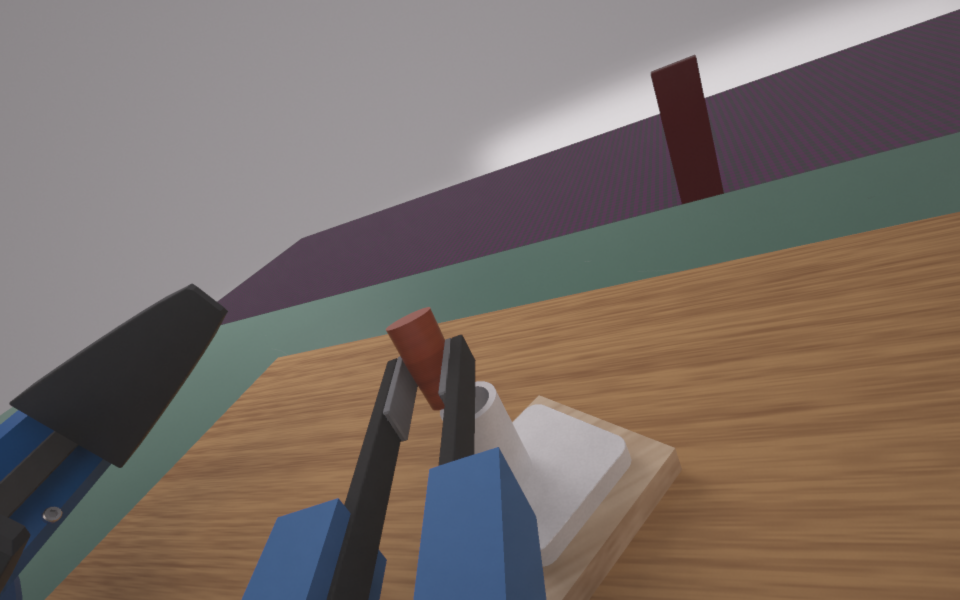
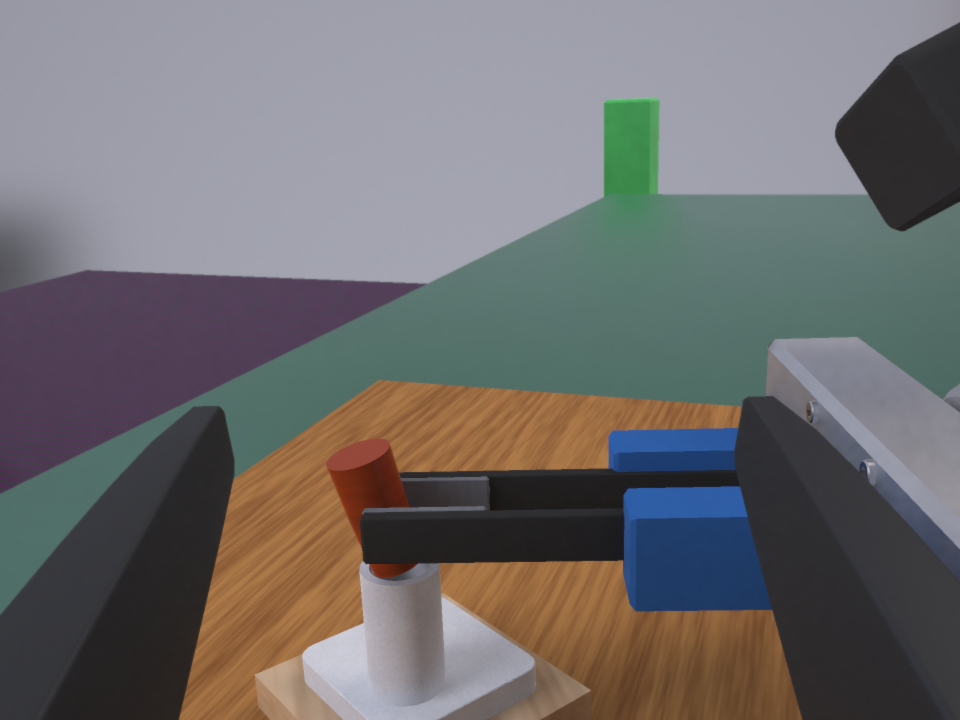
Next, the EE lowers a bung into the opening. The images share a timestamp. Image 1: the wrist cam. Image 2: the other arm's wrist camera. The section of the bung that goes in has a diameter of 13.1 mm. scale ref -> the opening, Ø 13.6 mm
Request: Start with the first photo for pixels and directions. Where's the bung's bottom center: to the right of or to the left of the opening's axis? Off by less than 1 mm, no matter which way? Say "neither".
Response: Left
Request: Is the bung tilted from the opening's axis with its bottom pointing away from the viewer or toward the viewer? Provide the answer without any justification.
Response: Toward
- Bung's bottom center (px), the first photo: (449, 399)
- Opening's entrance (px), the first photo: (467, 402)
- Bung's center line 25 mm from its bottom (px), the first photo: (410, 323)
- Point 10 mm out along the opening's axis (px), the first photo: (453, 376)
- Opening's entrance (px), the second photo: (399, 565)
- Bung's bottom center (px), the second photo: (397, 562)
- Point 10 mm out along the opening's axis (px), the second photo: (396, 524)
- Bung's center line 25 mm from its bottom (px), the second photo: (360, 461)
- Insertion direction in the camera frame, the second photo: [0.04, 0.96, 0.28]
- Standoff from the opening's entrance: 3.2 mm
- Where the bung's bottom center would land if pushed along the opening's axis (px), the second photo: (398, 575)
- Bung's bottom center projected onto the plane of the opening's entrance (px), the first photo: (453, 407)
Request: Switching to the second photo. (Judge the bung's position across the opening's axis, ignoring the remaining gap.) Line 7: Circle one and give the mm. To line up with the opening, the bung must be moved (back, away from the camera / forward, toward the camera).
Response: Back, away from the camera, 4.4 mm
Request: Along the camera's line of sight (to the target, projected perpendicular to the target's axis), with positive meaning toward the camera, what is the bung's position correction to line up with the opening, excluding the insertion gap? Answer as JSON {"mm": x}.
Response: {"mm": -4.4}
